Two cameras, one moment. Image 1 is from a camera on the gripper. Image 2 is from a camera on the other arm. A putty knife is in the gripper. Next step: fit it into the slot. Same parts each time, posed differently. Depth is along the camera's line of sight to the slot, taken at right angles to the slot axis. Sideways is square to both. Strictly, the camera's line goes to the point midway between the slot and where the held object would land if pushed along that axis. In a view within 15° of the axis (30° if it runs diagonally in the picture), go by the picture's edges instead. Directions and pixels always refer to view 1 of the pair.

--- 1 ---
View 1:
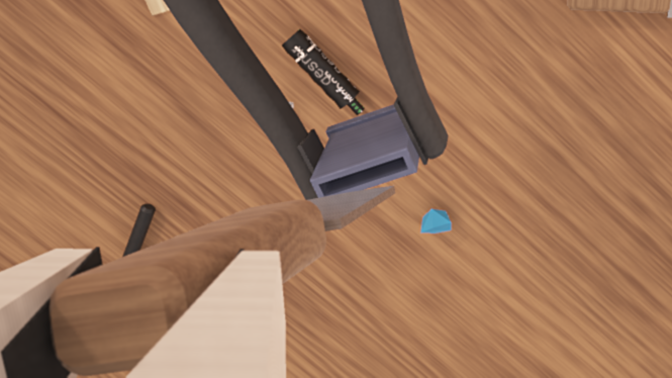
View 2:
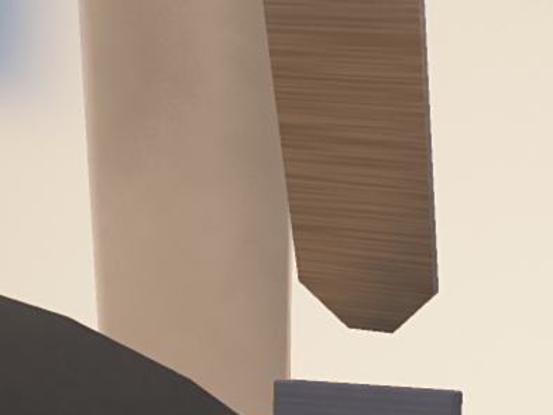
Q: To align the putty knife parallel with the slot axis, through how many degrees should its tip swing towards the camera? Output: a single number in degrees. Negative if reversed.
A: 17
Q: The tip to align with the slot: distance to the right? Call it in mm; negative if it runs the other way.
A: 0
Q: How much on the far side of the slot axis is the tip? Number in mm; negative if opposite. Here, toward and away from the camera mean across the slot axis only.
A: 0

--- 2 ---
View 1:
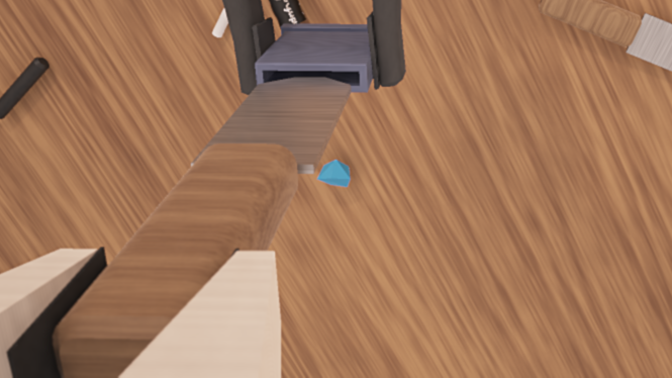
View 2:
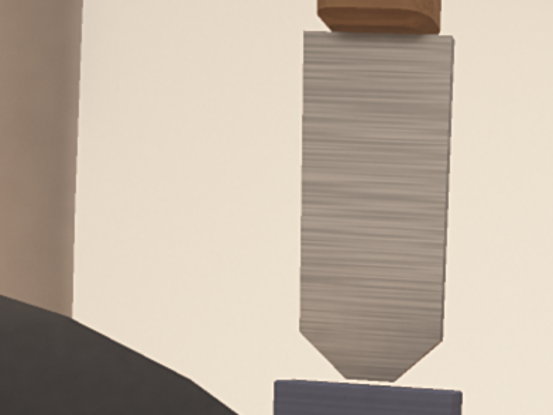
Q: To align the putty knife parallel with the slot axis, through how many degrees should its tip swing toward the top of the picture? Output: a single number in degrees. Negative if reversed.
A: 0
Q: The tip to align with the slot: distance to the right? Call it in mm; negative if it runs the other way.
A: 0
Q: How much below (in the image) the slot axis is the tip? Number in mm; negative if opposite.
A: 0

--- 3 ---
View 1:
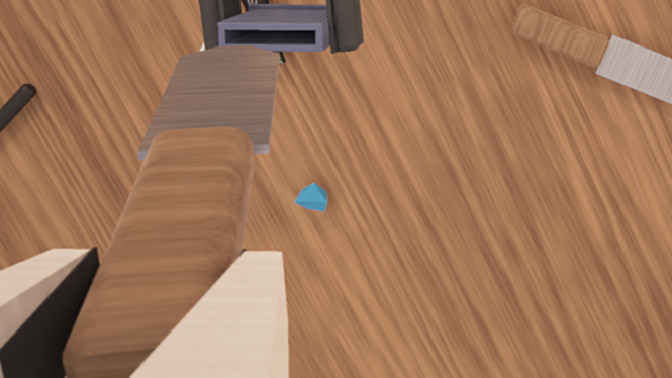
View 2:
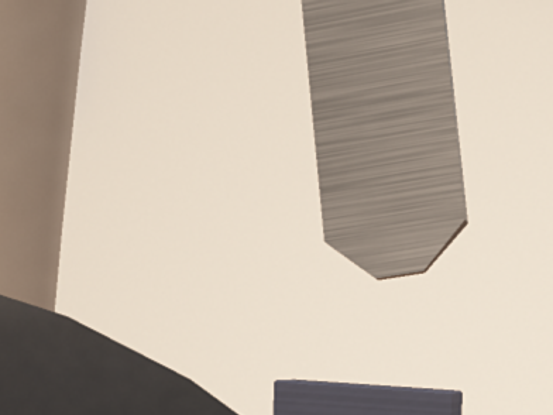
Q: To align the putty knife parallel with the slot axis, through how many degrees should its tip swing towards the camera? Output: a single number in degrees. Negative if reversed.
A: 4
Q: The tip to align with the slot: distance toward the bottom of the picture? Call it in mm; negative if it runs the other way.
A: 3
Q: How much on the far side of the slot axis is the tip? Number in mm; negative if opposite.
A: 4

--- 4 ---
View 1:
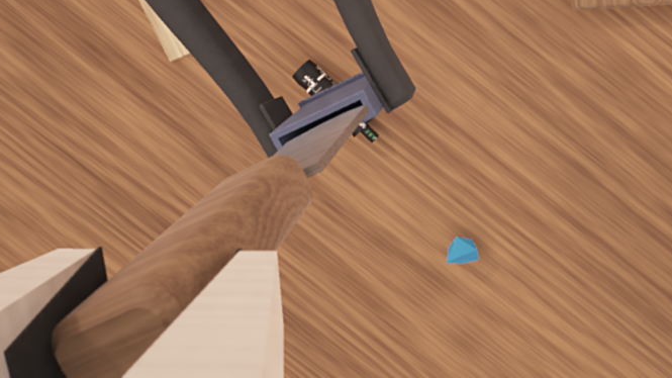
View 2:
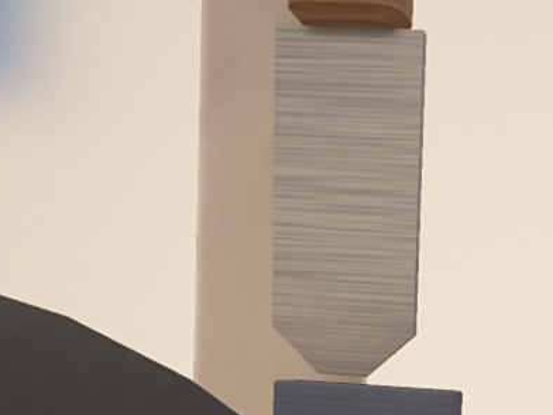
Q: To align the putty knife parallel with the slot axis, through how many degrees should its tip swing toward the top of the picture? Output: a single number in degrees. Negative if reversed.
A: 0
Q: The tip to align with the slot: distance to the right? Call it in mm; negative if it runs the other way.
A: -4
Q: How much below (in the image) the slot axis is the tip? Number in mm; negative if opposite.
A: -2

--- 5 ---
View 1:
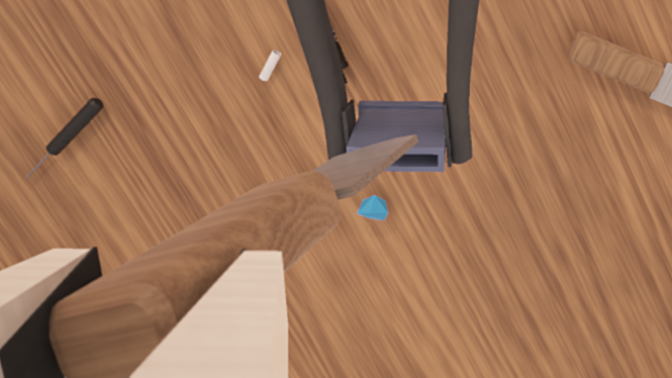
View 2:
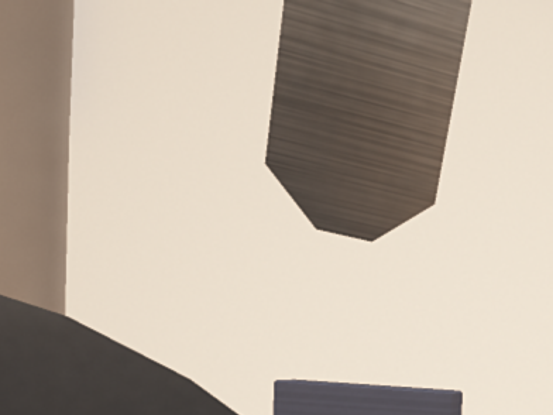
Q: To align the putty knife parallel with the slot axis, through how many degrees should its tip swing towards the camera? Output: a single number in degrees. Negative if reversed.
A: 8
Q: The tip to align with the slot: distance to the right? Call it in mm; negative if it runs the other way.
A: 5
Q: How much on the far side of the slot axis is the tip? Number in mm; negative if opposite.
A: -16
